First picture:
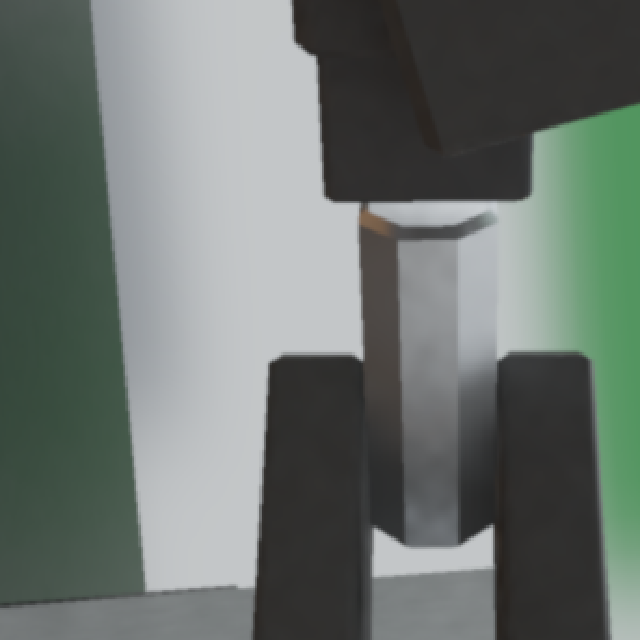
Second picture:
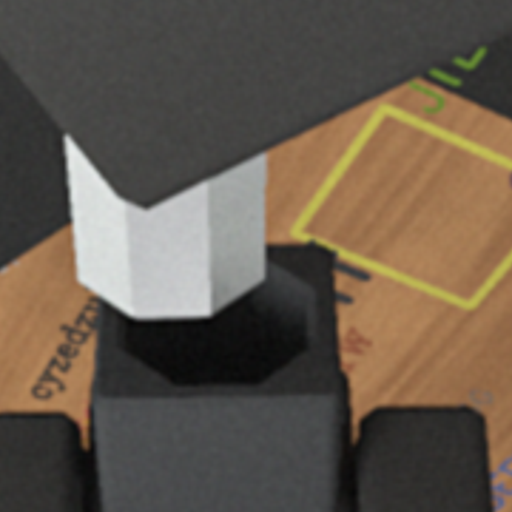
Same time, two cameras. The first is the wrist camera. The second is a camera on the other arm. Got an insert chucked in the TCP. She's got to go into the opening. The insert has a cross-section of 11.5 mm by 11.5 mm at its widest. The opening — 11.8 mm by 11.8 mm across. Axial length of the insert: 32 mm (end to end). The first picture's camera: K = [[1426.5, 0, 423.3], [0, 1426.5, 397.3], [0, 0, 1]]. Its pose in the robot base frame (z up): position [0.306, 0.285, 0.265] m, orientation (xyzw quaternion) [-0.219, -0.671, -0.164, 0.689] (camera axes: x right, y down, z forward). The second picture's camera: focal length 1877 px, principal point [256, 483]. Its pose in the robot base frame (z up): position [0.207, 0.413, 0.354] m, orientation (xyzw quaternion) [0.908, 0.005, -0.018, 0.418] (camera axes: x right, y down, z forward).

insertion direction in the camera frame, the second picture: [0.00, 0.69, 0.72]
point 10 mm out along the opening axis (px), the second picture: [213, 193]
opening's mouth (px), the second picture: [217, 317]
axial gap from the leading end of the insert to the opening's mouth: 4.3 mm
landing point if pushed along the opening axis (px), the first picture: [427, 151]
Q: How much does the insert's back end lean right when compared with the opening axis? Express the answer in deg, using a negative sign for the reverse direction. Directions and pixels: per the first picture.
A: 0
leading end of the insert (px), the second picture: [173, 265]
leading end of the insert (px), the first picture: [428, 200]
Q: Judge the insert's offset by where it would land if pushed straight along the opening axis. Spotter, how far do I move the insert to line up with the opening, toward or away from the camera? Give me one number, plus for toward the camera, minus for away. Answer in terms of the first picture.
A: +2.7 mm
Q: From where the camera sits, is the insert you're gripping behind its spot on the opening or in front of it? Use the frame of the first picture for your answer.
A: Behind
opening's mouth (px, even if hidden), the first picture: [428, 164]
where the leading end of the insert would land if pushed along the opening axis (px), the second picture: [175, 317]
